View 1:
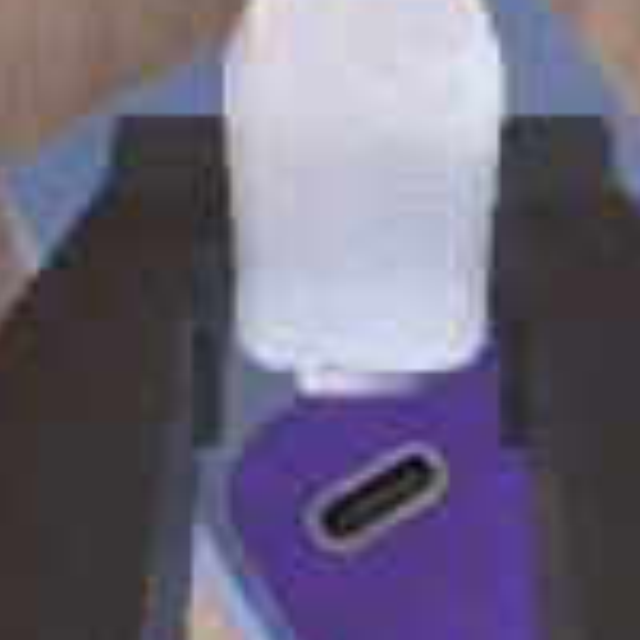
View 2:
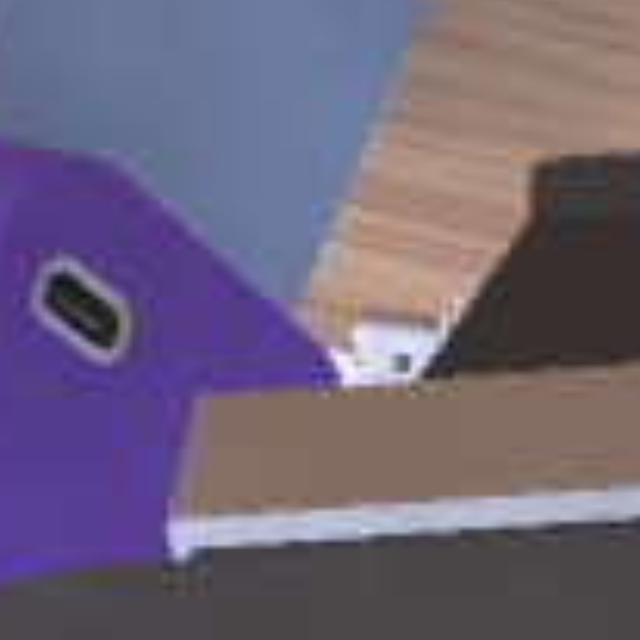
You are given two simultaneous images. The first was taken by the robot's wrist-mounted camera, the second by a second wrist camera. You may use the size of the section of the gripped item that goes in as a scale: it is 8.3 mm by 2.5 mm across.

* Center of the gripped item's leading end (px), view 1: x=361, y=376
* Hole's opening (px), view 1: x=377, y=497
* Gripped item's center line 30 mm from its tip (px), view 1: x=363, y=89
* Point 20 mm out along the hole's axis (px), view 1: x=361, y=387
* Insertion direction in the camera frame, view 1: [0.04, 0.54, 0.84]
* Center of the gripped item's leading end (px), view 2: x=365, y=368
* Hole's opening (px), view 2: x=83, y=310
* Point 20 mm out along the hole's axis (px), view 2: x=342, y=363
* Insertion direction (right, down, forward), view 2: [-0.88, -0.11, 0.46]
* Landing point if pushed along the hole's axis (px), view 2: x=84, y=311
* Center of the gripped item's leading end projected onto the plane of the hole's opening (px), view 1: x=378, y=496
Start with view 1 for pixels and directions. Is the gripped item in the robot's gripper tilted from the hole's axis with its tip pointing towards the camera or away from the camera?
Towards
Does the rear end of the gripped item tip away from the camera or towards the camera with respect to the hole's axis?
Away
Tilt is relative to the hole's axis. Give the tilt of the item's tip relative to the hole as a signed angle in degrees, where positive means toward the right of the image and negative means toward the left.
-4°
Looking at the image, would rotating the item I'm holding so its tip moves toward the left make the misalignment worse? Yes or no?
Yes
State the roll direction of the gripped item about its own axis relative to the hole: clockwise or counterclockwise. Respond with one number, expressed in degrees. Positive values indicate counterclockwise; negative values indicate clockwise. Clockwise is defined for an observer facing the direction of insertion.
-32
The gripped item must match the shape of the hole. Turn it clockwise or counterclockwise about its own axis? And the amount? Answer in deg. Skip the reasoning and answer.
Counterclockwise, 32°
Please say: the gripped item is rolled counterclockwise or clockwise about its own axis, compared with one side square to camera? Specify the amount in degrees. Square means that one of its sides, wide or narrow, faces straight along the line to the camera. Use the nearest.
0°
